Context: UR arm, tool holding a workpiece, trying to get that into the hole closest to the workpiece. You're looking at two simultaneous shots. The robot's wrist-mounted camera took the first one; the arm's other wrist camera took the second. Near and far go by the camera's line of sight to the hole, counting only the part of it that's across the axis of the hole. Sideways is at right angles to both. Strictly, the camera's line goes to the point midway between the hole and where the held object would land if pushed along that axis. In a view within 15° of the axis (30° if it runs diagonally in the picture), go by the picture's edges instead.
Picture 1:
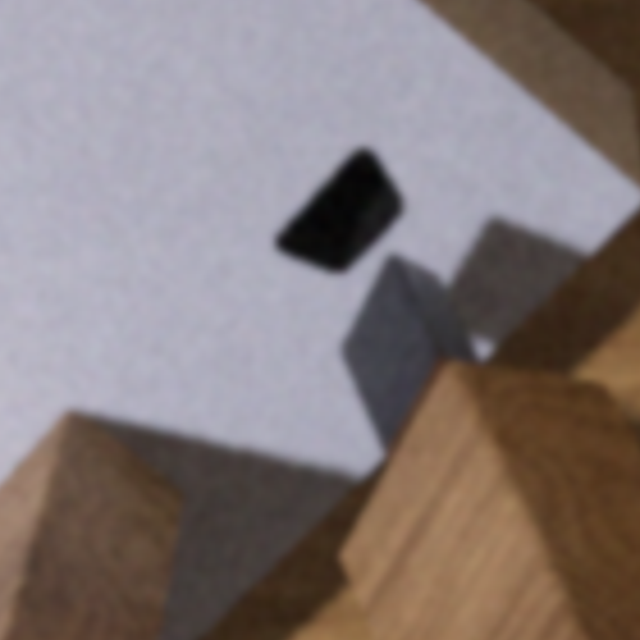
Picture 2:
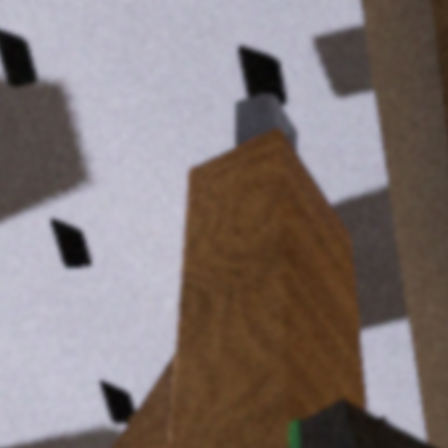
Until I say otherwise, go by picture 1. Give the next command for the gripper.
Swing the workpiece's rear end 19 degrees left and 16 degrees toward the camera, pivoting on its leading end. Turn it 19 degrees clockwise, as seen from its rear end. Shift the workpiece 4 mm left and 3 mm toward the camera. Then push it straight in.
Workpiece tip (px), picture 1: [392, 306]
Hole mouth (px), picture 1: [345, 218]
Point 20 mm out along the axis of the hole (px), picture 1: [334, 340]
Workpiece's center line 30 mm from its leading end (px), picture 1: [540, 624]
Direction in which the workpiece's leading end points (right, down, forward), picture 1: [-0.17, -0.75, 0.64]
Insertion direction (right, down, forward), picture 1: [0.17, -0.57, 0.80]
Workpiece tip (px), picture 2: [268, 120]
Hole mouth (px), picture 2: [263, 80]
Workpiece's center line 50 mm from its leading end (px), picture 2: [274, 432]
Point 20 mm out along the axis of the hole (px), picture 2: [192, 174]
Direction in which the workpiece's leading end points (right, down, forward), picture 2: [0.03, -0.51, 0.86]
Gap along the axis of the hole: 8 mm
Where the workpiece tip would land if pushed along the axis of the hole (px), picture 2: [296, 82]
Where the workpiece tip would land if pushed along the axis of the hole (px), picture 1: [394, 256]
